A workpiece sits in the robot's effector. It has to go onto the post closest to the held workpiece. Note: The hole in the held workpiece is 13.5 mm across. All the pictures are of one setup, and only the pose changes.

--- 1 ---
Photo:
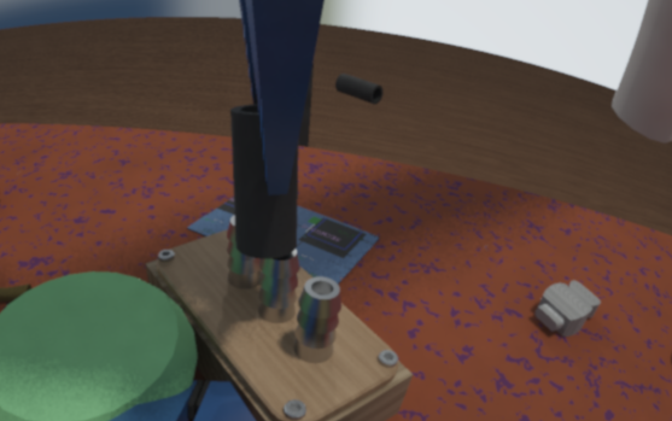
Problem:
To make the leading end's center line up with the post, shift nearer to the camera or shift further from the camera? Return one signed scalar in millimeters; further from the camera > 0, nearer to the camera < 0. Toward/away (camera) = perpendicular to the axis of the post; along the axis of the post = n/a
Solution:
+1
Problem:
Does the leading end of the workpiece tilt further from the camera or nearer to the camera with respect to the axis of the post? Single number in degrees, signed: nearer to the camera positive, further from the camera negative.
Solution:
+10
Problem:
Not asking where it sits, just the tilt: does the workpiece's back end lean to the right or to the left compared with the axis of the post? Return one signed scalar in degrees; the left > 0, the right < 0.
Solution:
+2
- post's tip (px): (280, 250)
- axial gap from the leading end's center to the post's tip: 2 mm

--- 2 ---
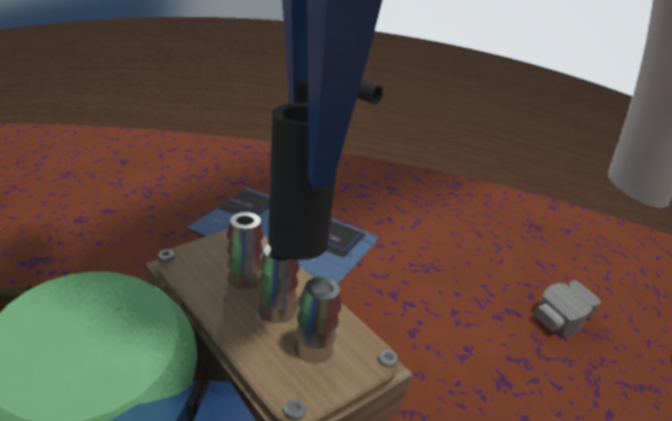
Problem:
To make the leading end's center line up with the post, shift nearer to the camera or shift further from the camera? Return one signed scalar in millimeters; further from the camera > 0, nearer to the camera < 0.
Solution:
-2
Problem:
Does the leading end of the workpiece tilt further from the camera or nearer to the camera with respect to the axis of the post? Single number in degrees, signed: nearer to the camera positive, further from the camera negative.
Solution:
0
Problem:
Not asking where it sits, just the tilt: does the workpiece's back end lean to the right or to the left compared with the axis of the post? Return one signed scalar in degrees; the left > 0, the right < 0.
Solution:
0
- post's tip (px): (280, 250)
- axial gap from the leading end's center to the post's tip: 3 mm

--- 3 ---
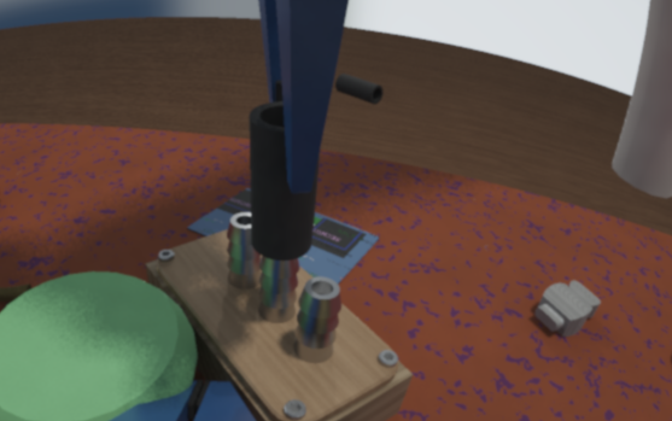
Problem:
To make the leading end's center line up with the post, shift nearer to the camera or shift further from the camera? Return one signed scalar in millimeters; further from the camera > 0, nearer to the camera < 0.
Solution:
0
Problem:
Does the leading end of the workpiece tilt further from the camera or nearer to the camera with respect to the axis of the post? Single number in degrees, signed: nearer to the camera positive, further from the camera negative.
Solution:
-5
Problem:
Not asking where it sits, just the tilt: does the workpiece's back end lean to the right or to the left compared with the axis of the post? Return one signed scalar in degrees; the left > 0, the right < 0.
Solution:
+1
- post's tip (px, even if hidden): (280, 250)
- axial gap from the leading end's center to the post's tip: 4 mm

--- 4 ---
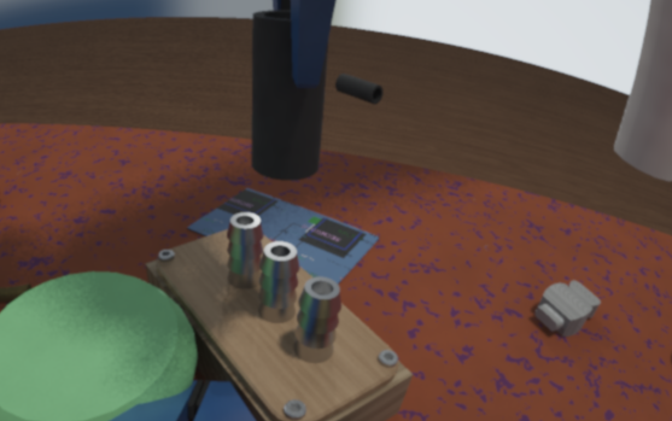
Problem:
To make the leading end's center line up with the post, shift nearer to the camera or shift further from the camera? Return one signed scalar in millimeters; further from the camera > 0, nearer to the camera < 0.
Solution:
0
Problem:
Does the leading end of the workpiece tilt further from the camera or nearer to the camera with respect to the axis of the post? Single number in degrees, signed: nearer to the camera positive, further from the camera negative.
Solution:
0
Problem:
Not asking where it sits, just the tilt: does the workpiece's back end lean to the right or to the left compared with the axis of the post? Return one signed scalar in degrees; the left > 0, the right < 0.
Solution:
0
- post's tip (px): (280, 250)
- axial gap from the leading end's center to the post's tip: 30 mm

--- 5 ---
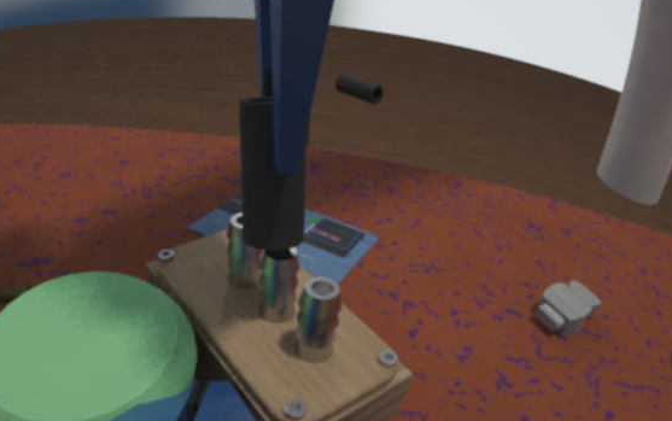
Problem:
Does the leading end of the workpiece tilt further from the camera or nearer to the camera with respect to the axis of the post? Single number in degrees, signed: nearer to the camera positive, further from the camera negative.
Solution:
+12
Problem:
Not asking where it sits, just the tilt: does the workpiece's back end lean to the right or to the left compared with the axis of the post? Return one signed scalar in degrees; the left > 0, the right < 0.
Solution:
+2
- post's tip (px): (280, 250)
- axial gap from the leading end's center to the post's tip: 5 mm

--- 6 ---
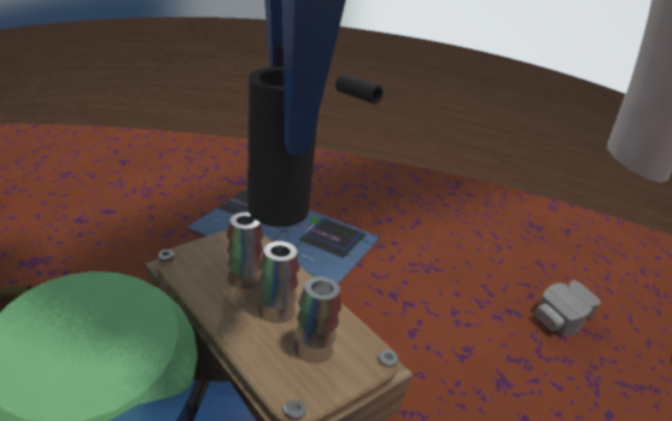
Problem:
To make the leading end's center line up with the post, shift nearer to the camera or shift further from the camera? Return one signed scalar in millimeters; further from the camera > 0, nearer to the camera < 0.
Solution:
-4
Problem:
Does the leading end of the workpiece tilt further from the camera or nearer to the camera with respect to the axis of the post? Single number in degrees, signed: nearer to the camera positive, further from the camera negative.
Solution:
-4
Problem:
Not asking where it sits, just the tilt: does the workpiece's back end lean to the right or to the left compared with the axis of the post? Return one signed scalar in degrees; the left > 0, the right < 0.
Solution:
-1
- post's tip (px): (280, 250)
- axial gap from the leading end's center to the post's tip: 13 mm

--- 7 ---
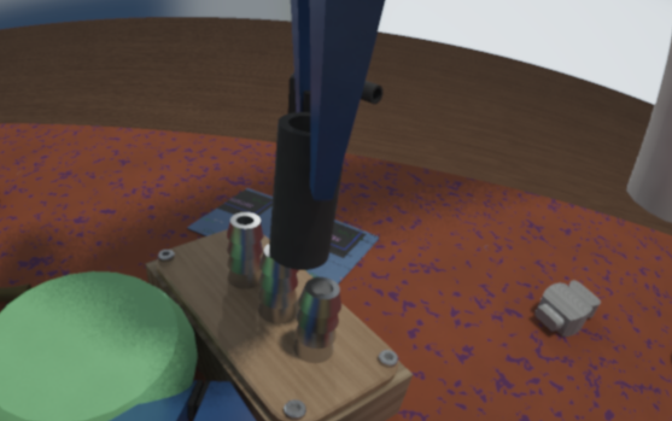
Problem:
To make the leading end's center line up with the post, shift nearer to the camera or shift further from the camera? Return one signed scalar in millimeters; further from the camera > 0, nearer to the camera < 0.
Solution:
+1
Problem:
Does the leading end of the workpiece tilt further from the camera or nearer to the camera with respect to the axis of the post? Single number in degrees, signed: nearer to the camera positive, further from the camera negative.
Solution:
0
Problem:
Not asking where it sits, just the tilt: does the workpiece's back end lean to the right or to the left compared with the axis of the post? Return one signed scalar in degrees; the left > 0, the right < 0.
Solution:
-2
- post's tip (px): (280, 250)
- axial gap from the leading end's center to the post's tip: 0 mm

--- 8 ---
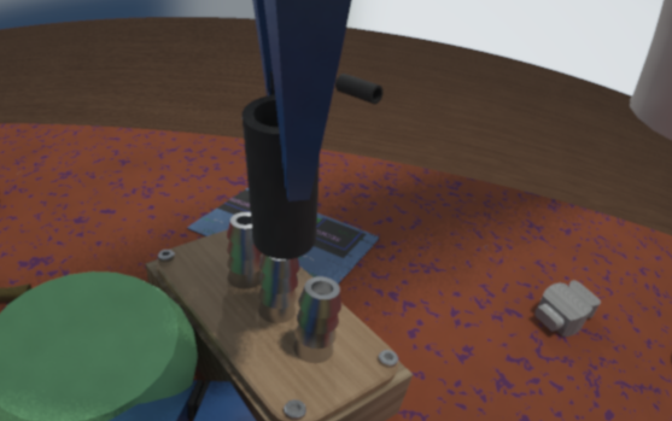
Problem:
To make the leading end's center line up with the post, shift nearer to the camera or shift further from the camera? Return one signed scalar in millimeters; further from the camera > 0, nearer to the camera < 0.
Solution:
+5
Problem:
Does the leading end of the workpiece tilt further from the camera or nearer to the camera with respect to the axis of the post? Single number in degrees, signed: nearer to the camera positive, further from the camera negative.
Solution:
-11
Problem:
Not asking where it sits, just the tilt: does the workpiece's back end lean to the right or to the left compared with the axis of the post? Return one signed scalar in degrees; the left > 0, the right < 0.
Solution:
+3
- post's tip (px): (280, 250)
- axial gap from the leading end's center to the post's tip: 8 mm
